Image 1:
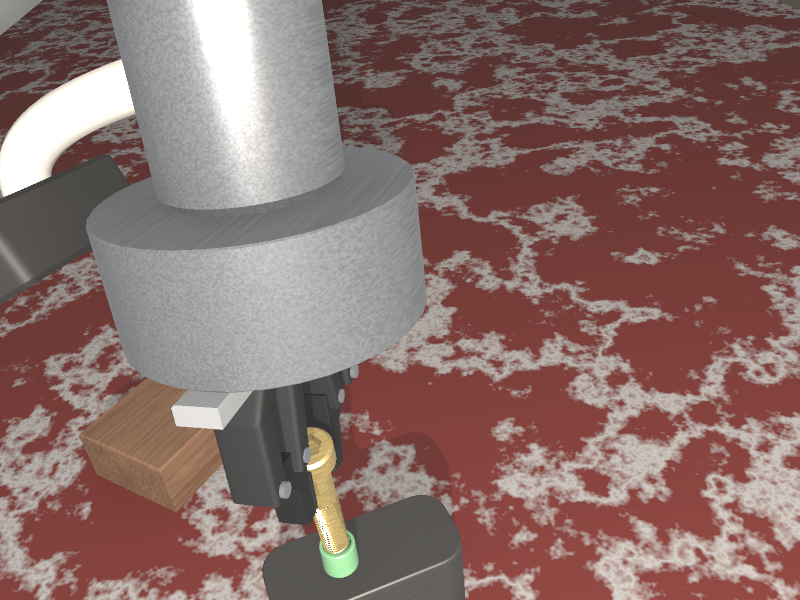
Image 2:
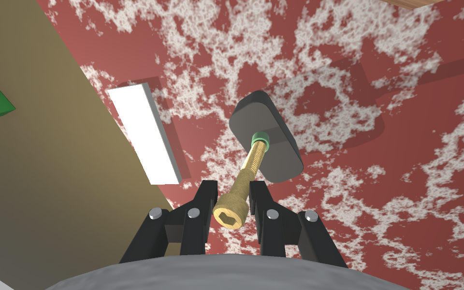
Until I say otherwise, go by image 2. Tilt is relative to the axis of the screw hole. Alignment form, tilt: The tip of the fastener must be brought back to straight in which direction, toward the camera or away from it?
The tip must be brought back 3.6° away from the camera.

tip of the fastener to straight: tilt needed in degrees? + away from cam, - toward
+3.6°

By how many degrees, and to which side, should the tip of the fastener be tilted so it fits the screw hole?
10.9° to the left
